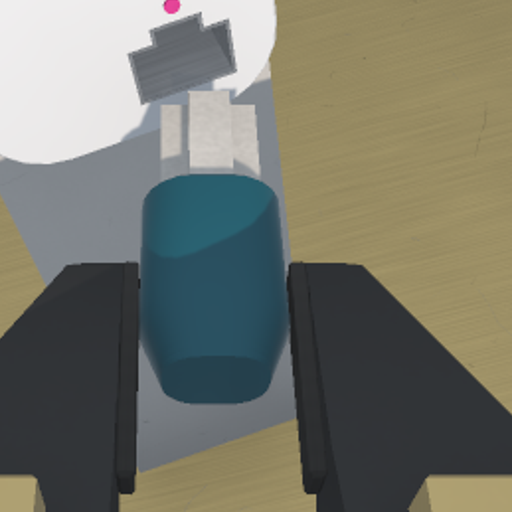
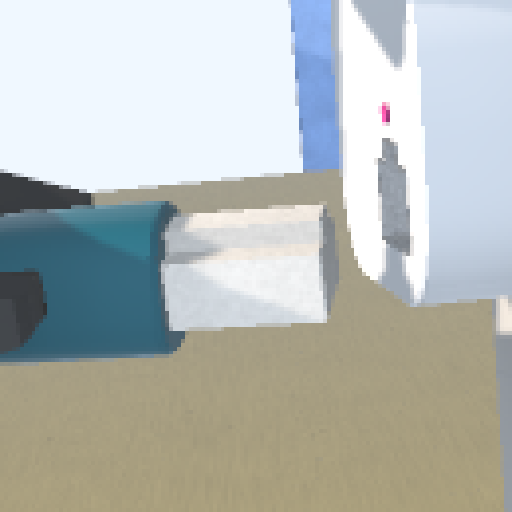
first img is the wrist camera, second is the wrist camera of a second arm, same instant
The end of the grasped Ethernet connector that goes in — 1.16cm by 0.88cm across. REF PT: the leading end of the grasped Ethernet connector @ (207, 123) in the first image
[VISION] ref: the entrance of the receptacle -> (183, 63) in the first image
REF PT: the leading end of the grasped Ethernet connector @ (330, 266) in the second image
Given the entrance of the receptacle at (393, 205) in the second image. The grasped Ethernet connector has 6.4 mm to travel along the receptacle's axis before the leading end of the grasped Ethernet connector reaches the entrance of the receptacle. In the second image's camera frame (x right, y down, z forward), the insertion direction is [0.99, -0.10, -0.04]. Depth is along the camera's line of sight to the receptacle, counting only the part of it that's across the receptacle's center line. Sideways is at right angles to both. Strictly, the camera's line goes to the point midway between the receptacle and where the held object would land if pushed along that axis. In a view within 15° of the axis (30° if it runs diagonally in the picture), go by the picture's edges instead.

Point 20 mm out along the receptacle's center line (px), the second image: (181, 227)

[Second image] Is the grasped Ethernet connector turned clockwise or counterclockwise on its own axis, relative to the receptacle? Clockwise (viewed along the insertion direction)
Clockwise
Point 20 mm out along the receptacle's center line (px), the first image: (234, 166)

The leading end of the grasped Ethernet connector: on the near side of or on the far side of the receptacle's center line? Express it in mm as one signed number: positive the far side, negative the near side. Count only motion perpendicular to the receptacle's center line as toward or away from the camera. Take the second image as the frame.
0.4
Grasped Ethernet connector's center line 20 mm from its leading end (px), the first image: (211, 245)

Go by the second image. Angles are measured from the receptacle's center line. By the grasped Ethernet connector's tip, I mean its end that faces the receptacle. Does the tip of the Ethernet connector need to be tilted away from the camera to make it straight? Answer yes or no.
yes
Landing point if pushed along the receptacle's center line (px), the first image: (192, 93)
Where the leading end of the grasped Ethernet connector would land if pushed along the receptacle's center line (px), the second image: (398, 259)

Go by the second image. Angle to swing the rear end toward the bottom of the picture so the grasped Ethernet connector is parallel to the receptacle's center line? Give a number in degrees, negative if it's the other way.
1.8

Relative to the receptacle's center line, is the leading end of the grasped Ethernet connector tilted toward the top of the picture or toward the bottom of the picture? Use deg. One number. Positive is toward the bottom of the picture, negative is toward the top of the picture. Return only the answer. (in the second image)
1.8
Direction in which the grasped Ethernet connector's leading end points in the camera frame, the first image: [0.00, -0.83, 0.55]
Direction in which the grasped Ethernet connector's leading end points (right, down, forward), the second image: [0.95, -0.06, -0.31]

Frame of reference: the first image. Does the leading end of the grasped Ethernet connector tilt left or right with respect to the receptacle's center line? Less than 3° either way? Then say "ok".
Right

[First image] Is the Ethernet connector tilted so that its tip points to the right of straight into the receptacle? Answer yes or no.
yes
